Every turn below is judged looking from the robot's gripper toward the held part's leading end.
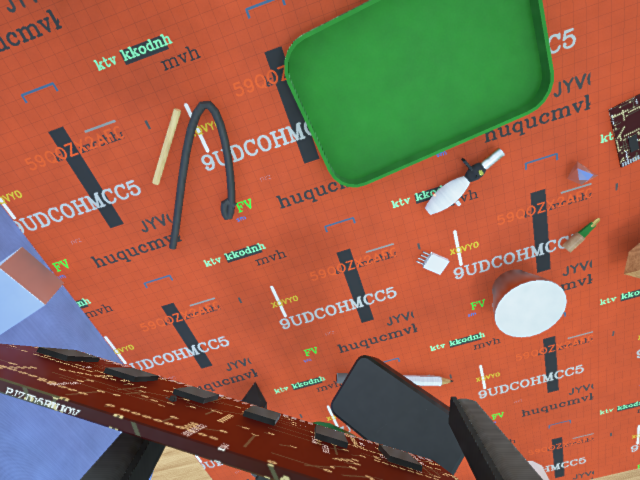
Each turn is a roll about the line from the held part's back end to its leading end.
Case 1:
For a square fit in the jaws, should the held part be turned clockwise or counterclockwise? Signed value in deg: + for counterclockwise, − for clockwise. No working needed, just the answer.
16
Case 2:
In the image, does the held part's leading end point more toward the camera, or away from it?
away
